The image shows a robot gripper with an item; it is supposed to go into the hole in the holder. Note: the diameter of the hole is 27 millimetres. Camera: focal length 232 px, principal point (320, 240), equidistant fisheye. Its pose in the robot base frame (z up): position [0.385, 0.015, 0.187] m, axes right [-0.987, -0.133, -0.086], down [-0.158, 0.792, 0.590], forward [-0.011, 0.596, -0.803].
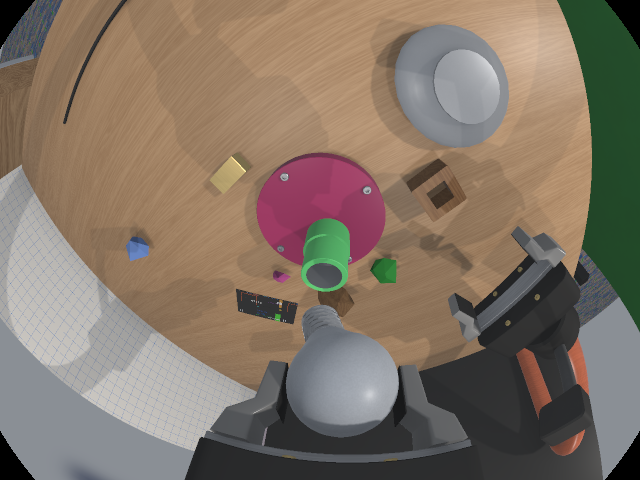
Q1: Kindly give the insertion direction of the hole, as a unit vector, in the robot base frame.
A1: [0.00, 0.00, -1.00]
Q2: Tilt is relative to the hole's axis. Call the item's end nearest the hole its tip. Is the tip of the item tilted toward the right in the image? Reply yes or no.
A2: no
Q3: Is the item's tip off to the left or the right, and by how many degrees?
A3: The left, 14°
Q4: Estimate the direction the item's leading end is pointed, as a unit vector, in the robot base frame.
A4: [0.22, 0.38, -0.90]
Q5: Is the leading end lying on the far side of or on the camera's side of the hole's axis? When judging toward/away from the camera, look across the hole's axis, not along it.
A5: far side
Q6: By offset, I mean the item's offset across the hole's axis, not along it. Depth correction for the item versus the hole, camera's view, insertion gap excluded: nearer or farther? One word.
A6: nearer
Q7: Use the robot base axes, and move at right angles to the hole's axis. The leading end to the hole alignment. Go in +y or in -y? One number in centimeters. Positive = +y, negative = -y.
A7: -0.96
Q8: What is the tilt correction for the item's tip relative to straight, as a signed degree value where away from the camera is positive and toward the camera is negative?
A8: -22°
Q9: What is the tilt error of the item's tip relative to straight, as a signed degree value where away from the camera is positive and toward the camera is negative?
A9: +22°
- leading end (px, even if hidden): (319, 319)
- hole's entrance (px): (324, 276)
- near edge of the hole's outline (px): (325, 263)
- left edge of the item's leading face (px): (302, 320)
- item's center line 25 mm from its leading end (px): (327, 342)
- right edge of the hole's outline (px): (342, 278)
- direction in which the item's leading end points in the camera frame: [-0.19, -0.26, 0.95]
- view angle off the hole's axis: 45 degrees
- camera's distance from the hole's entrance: 17.4 cm
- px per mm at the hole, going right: 1.3
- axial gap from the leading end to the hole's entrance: 3.26 cm
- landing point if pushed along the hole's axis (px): (323, 285)
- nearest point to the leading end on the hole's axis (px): (320, 311)
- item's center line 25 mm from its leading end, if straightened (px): (316, 352)
